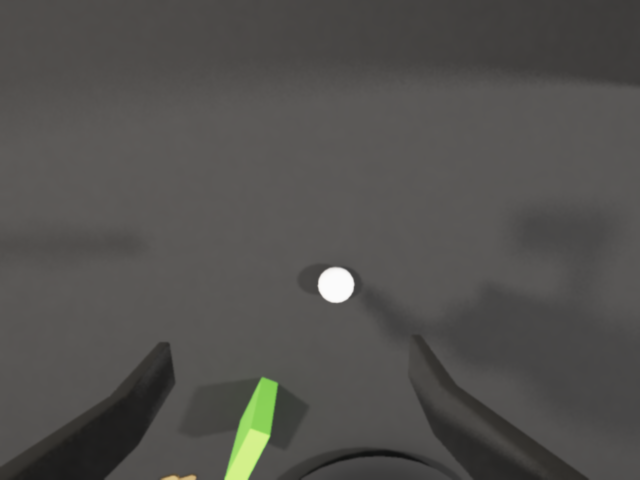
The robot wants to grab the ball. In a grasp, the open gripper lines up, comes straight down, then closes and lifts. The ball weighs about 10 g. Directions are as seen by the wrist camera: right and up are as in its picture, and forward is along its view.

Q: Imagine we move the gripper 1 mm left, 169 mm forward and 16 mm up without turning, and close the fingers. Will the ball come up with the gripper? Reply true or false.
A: false

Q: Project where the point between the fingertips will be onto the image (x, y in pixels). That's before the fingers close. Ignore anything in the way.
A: [306, 273]

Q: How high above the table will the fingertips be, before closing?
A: 22 mm
